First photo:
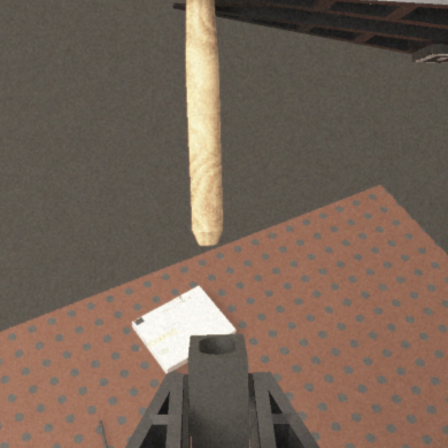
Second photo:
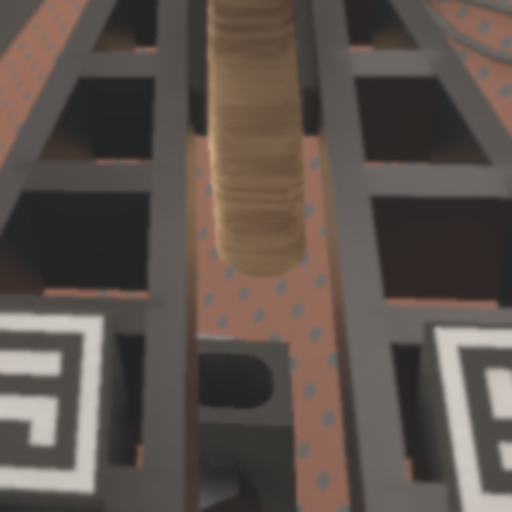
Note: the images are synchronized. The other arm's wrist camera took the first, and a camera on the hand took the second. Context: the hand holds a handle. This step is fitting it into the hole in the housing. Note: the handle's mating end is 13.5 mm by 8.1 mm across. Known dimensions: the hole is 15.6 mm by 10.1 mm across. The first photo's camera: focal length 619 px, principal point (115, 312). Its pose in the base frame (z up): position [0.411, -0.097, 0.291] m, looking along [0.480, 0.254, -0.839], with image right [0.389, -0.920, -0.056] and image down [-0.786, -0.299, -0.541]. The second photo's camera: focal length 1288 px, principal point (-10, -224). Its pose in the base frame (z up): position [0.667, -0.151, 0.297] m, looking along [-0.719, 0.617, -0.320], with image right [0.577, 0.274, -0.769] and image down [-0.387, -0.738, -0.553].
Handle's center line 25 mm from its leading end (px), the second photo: (256, 150)
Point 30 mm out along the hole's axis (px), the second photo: (219, 259)
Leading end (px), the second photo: (261, 264)
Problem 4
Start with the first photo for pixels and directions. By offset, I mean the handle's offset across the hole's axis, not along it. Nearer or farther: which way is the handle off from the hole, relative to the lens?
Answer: Farther
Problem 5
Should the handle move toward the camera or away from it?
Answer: toward
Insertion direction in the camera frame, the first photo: [0.07, 0.96, 0.25]
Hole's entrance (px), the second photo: (227, 380)
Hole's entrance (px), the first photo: (216, 345)
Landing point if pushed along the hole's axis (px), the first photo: (211, 338)
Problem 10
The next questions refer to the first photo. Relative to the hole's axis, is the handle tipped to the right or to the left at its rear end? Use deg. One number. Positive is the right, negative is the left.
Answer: 0
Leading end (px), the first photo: (208, 243)
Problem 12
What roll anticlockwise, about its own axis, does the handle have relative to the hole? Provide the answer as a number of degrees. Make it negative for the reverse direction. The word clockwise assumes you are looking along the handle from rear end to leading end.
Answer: -1
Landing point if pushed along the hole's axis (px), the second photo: (267, 374)
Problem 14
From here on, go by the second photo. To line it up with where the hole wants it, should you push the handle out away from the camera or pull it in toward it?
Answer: Pull in
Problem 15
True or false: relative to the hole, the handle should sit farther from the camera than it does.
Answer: False
